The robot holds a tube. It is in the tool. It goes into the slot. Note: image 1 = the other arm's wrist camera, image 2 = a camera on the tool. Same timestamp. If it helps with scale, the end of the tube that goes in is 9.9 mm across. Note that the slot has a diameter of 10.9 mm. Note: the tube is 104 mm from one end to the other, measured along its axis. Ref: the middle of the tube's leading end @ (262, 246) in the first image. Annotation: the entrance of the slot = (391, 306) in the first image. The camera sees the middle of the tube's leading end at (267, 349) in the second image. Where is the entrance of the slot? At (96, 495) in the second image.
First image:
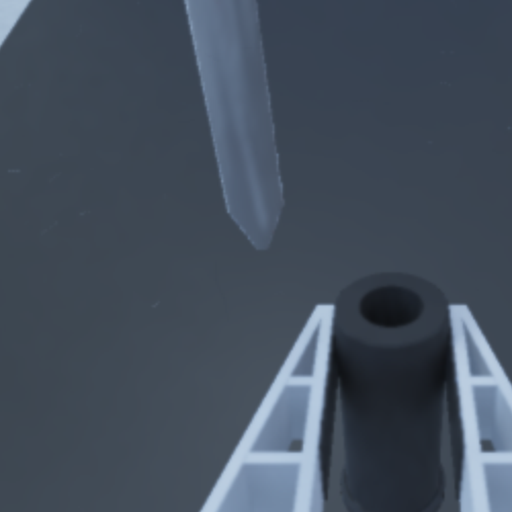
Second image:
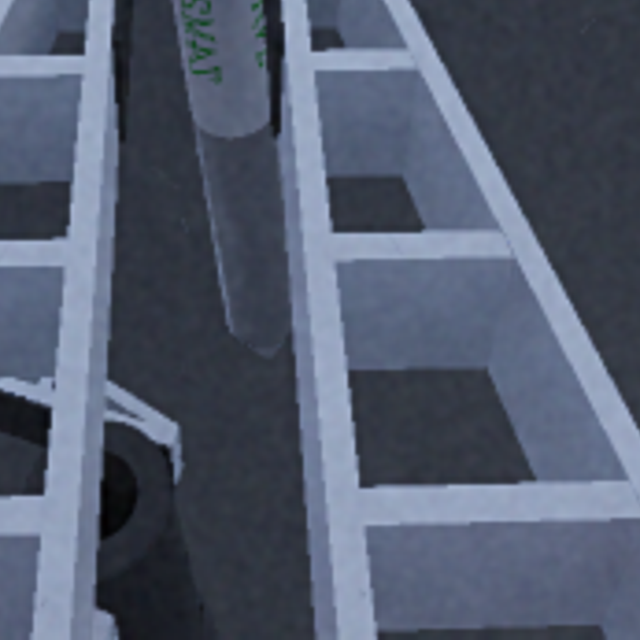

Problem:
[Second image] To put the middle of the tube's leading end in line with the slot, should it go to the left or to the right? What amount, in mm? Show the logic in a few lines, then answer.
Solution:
Leading end at (267, 349), slot at (96, 495)
Gap along the axis ≈ 1.1 mm
Pushed straight in, it lands at (268, 353)
Its miss has a component of 196.5 px to the right
Scale that way ≈ 7.54 px/mm
Offset = 196.5 / 7.54 = 26.1 mm
=> 26.1 mm left
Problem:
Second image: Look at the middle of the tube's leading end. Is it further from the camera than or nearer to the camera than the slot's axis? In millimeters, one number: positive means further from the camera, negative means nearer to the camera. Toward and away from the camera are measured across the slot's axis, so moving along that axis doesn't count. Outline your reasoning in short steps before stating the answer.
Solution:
The second image: leading end at (267, 349), slot at (96, 495)
The first image: leading end at (262, 246), slot at (391, 306)
Let g be the gap along the axis, d the offset away from the second image's camera, and s the offset to the right in the second image
s ≈ 26.1 mm
In the second image it looks 7.5 mm out along the axis: 0.44 g + 0.89 d - 0.14 s = 7.5
In the first image it looks 11.3 mm out along the axis: 0.76 g - 0.33 d + 0.56 s = 11.3
Solving: g = 0.9 mm, d = 12.1 mm
=> +12.1
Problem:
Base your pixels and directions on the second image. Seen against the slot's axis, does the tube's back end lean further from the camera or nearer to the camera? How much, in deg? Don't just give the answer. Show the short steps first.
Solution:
If it were straight, the tube would be seen about 30° from end-on
It's seen about 30° from end-on
Its back end leans 30 - 30 = 0°
=> 0°
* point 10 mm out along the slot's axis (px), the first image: (390, 257)
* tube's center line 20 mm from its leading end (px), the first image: (245, 148)
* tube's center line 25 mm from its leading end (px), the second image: (252, 241)
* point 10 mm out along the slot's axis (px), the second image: (84, 456)
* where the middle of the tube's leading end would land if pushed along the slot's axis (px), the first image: (263, 251)
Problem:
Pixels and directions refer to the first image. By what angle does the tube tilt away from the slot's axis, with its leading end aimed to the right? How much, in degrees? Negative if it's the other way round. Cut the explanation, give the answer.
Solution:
0
